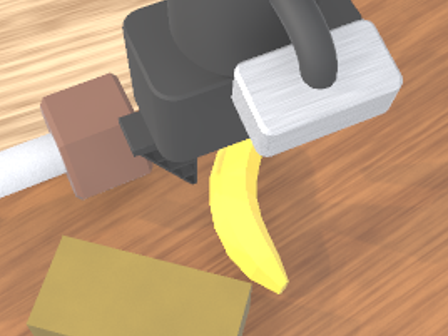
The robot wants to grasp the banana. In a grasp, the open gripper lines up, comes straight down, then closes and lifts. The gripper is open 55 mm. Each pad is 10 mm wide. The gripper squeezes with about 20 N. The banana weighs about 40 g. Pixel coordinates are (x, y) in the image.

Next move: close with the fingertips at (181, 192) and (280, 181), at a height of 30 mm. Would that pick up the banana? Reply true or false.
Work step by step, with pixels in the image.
Way in: clear.
Between the pads: nothing. They close 6 mm short of it.
Answer: false
